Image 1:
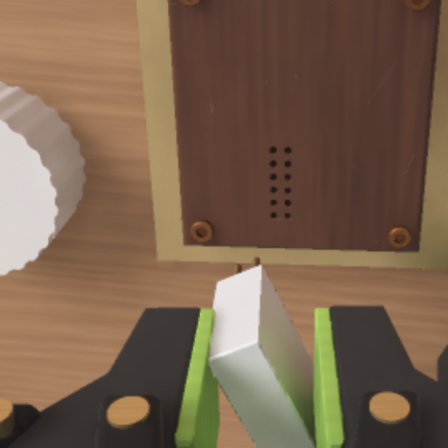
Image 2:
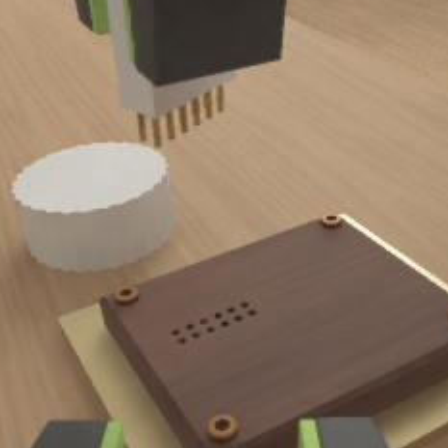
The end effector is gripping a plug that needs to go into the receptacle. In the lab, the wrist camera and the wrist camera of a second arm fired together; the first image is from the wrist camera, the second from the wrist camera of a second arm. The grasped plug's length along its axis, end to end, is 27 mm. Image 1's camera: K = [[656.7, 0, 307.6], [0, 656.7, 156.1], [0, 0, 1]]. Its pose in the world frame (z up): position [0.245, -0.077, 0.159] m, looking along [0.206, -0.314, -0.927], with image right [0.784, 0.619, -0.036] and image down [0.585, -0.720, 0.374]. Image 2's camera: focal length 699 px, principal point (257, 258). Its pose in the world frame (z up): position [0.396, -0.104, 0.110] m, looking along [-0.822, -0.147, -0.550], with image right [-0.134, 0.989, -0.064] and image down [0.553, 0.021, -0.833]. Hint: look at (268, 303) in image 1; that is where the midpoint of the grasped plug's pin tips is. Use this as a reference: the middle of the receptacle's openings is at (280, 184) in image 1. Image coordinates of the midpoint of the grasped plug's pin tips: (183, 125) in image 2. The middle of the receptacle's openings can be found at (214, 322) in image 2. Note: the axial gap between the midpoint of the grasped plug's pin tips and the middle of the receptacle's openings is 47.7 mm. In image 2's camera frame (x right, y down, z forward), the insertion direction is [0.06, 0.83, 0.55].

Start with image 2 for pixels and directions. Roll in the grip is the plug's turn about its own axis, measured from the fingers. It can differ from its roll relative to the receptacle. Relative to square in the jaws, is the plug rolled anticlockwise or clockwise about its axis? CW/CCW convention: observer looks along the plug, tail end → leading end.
anticlockwise
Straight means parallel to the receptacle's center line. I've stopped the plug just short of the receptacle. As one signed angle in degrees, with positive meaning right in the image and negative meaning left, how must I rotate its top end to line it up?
-3°
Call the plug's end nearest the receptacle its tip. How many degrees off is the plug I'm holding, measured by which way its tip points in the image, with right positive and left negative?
-3°
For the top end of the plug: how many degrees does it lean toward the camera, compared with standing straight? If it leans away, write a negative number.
+3°
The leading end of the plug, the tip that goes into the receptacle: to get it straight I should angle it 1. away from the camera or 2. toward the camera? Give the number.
2
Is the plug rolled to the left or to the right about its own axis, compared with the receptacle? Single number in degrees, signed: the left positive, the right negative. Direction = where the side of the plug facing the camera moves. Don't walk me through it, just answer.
-24
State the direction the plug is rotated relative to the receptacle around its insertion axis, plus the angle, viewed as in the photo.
counterclockwise, 24°
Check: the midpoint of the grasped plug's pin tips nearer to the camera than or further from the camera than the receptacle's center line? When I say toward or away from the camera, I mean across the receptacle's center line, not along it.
nearer
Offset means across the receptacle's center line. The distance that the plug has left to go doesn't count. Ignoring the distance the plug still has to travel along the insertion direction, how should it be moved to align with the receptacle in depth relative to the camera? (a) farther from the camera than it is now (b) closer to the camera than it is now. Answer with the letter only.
a
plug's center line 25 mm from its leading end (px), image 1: (264, 401)
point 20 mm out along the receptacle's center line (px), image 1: (274, 222)
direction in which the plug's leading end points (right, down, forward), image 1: [-0.04, -0.35, 0.94]
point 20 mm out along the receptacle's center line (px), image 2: (204, 246)
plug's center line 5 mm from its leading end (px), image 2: (181, 99)
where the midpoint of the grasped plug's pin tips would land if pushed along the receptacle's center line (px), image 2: (209, 328)
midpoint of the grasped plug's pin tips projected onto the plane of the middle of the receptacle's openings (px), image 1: (286, 190)
